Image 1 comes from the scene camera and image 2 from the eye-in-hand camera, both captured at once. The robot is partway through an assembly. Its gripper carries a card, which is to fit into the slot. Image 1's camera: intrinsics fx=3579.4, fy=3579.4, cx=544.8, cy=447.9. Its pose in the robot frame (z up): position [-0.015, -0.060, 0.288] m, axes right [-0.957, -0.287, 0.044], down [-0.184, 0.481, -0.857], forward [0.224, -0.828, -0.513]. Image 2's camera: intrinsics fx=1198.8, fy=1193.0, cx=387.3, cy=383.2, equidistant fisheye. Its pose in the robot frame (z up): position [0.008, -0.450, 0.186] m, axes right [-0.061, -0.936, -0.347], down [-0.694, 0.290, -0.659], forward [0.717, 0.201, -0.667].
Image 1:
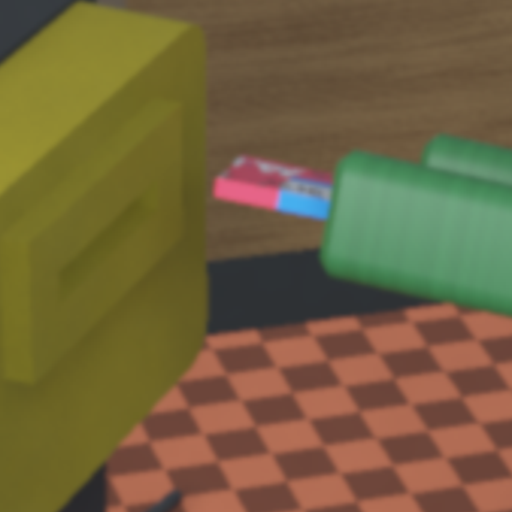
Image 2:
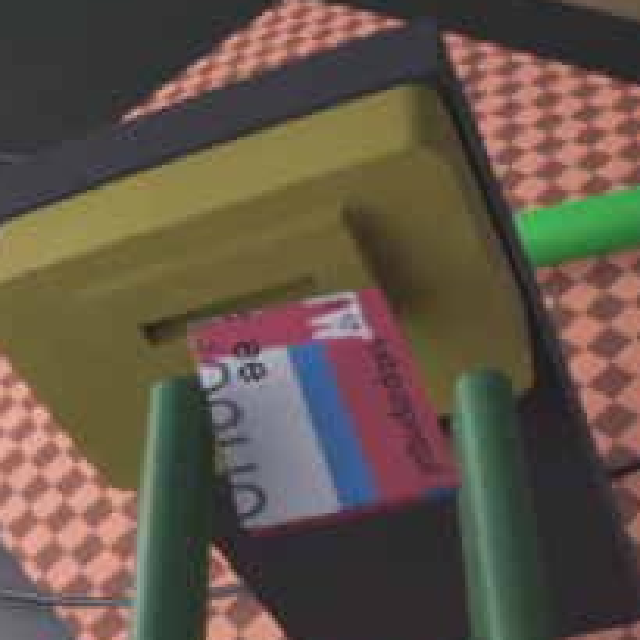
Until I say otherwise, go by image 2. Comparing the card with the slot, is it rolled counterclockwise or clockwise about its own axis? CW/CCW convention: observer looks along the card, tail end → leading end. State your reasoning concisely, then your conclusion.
Across its leading end, its midline runs from [189, 328] to [378, 292]
Matched to the slot, that would run from [198, 352] to [372, 267]
So it's rolled about 21° clockwise
=> Clockwise

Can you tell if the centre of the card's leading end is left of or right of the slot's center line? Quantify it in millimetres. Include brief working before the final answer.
Leading end at [285, 310], slot at [229, 311]
Gap along the axis ≈ 9.9 mm
Pushed straight in, it lands at [289, 259]
Its miss has a component of 53.4 px right
Scale that way ≈ 7.59 px/mm
Offset = 53.4 / 7.59 = 7.0 mm
=> Right, 7.0 mm

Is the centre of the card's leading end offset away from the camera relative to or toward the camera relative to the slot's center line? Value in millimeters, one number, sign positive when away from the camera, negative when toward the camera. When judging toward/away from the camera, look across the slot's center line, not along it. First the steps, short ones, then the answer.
Image 2: leading end at [285, 310], slot at [229, 311]
Image 1: leading end at [227, 175], slot at [109, 240]
Let g be the gap along the axis, d the offset away from image 2's camera, and s the offset to the right in image 2
s ≈ 7.0 mm
In image 2 it looks -1.1 mm out along the axis: 0.67 g + 0.74 d - 0.02 s = -1.1
In image 1 it looks 11.8 mm out along the axis: 0.92 g + 0.01 d + 0.39 s = 11.8
Solving: g = 10.0 mm, d = -10.3 mm
=> -10.3

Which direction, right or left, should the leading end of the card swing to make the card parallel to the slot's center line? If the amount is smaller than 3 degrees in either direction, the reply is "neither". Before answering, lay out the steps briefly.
Leading end at [285, 310]
30 mm back along its center line: [350, 496]
If it were straight, that would be at [270, 499]
The difference has a component of 80.0 px right
At about 9.43 px/mm, that's 80.0 / 9.43 = 8.5 mm
Its tail end leans asin(8.5 / 30) = 16° that way, so its leading end points left
=> Right
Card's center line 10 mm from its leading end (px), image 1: [311, 192]
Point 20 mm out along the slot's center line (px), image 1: [268, 274]
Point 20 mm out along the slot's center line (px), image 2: [215, 419]
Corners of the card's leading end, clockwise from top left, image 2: [188, 322], [378, 286], [378, 298], [190, 335]
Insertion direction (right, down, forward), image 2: [-0.01, -0.71, 0.70]
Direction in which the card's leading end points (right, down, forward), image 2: [-0.29, -0.71, 0.65]
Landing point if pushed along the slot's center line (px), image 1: [150, 159]
